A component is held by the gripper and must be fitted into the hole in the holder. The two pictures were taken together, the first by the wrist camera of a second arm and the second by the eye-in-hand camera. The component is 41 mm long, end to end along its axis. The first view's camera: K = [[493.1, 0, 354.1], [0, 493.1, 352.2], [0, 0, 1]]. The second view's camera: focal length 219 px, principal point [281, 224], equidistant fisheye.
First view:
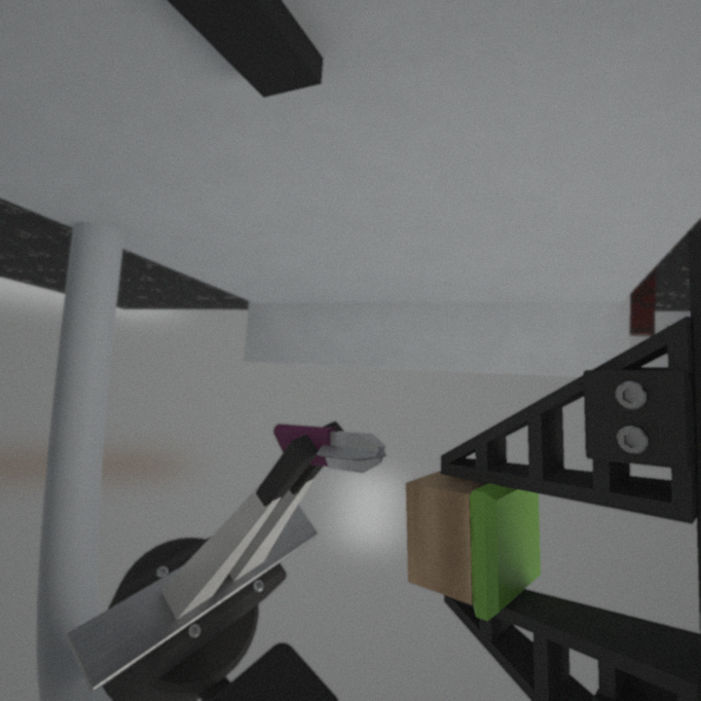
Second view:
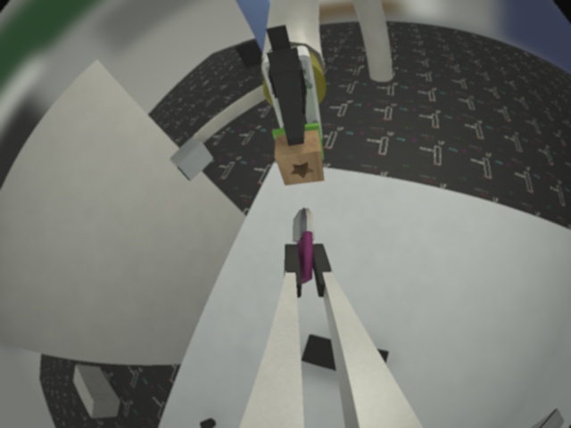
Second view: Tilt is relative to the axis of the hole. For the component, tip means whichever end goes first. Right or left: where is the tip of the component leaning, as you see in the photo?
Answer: right

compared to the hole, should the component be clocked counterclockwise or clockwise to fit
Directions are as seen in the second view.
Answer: counterclockwise

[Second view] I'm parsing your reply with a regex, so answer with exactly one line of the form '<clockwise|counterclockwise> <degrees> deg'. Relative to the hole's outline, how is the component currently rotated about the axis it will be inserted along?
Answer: clockwise 28.4 deg

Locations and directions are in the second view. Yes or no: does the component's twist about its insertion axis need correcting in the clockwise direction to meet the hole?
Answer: No

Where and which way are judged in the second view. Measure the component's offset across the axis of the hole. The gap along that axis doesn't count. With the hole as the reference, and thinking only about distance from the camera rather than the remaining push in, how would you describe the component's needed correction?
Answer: Closer to the camera
